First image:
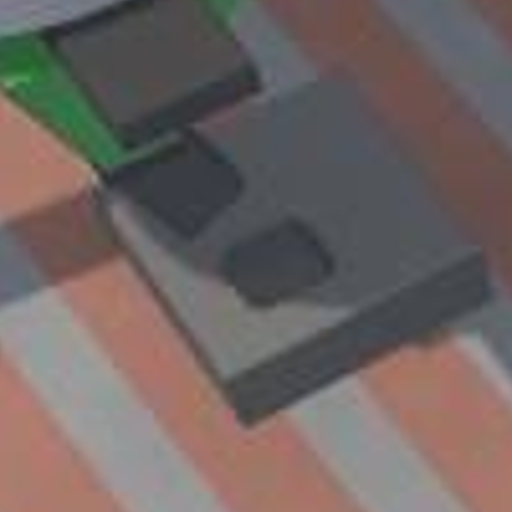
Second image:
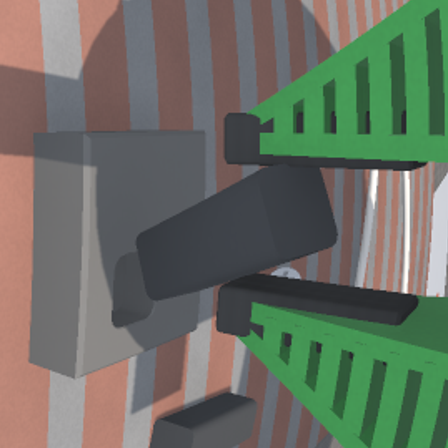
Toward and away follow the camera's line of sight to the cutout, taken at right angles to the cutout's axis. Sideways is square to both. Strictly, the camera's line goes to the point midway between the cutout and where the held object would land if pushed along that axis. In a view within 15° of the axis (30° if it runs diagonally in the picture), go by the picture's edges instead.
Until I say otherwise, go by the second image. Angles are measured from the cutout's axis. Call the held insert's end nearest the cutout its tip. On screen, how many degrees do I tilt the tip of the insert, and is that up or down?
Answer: 14.9°, up
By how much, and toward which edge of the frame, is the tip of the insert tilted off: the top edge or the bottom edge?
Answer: 14.9° toward the bottom edge
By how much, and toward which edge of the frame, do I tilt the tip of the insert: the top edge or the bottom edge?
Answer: 14.9° toward the top edge
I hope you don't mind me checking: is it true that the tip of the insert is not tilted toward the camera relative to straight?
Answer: Yes
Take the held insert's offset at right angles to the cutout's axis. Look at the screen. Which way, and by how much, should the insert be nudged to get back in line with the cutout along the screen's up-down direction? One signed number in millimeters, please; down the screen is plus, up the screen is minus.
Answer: +5.6 mm
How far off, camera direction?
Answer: 6.2 mm too close to the camera.
